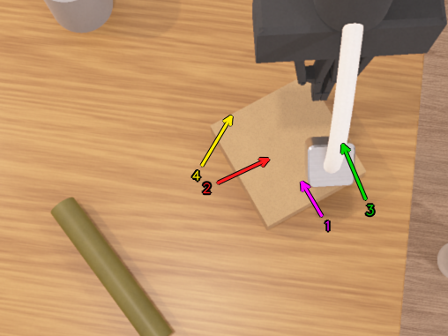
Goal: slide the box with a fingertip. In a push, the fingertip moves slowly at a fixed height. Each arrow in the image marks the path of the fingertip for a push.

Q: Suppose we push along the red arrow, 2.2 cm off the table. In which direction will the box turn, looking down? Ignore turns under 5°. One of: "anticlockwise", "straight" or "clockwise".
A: straight
